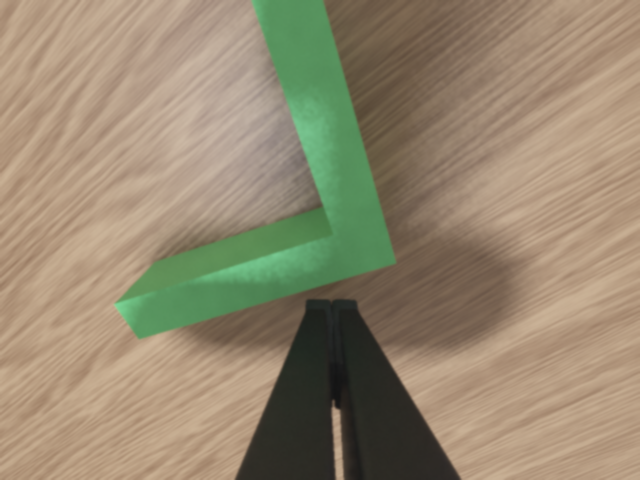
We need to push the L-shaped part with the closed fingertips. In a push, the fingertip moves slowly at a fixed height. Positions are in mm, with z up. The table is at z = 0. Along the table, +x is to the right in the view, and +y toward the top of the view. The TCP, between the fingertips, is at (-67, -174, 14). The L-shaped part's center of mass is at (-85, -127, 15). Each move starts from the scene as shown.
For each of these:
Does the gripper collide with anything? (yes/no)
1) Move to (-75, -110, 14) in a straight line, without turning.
yes
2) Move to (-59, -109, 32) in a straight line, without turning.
yes
